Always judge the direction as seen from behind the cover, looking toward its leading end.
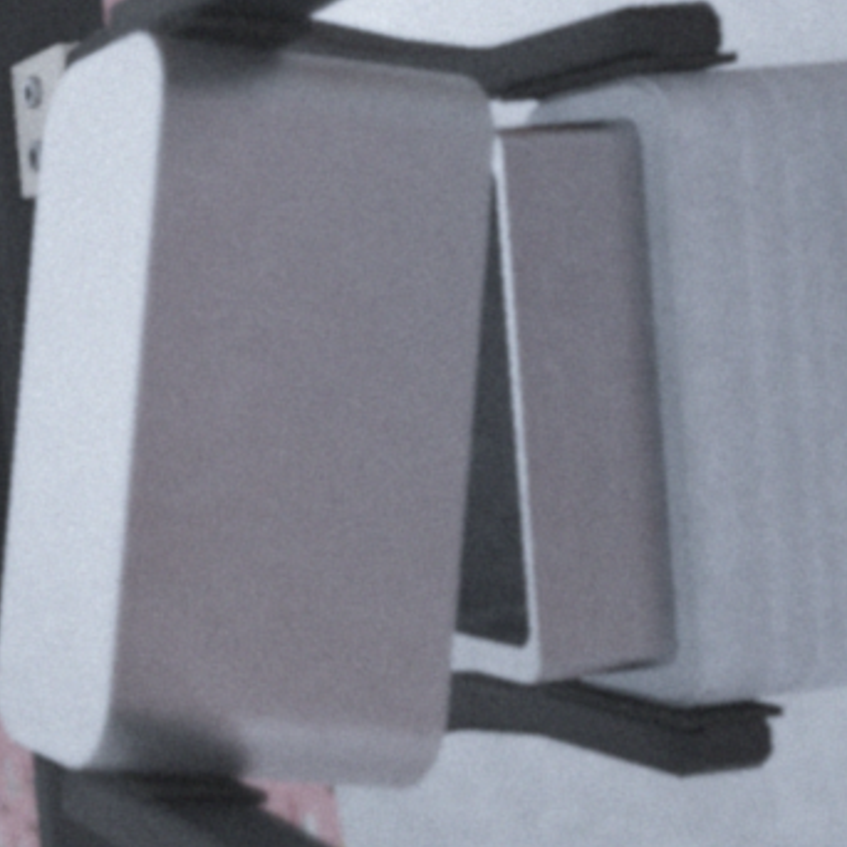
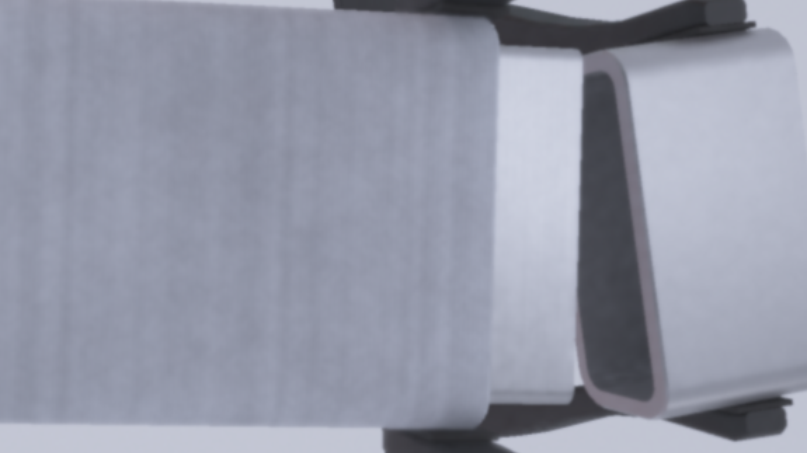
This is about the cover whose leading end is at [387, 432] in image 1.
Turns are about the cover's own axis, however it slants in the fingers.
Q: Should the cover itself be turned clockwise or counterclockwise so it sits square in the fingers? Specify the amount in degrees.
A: 0 degrees

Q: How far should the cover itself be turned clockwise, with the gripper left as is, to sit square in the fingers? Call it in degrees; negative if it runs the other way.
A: 0
